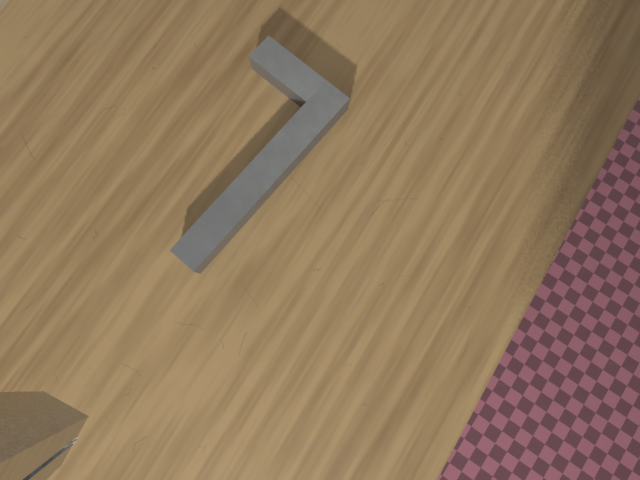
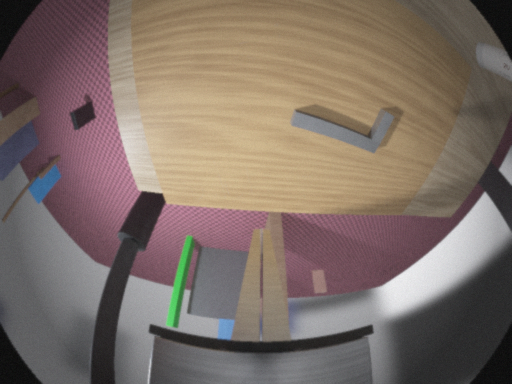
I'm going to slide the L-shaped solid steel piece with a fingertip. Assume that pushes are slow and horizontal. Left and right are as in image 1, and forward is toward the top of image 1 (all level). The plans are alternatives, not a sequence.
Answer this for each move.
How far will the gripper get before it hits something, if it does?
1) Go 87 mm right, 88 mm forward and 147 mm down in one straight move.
About 171 mm
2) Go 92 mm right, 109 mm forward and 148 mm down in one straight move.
About 182 mm
